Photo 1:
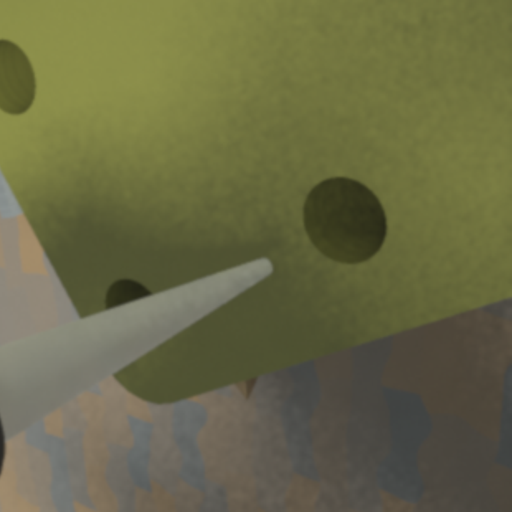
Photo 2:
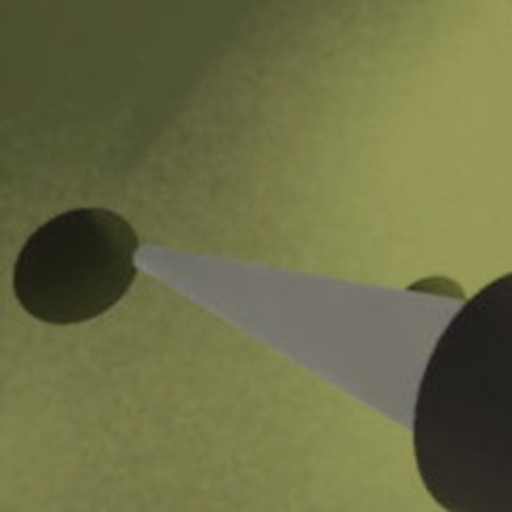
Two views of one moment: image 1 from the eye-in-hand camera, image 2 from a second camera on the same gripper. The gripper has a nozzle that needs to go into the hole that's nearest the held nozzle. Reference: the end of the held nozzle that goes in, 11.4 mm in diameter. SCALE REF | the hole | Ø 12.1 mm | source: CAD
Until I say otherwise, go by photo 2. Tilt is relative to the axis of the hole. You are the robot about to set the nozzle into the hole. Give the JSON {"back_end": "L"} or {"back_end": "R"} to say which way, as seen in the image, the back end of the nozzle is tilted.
{"back_end": "R"}
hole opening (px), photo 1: [343, 221]
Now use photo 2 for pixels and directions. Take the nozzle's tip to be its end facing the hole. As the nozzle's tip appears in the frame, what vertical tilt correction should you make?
Tip tilted up
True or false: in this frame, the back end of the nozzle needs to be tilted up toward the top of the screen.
False
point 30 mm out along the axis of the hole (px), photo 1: [206, 313]
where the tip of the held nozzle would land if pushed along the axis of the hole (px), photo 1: [314, 234]
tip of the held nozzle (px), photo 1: [265, 266]
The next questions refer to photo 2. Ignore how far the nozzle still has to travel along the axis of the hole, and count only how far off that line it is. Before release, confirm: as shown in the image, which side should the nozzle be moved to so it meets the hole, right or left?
Left
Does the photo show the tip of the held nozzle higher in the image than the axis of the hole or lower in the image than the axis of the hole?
higher
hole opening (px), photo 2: [78, 266]
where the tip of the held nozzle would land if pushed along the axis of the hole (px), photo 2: [98, 218]
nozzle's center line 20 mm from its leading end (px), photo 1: [149, 321]
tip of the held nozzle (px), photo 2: [145, 256]
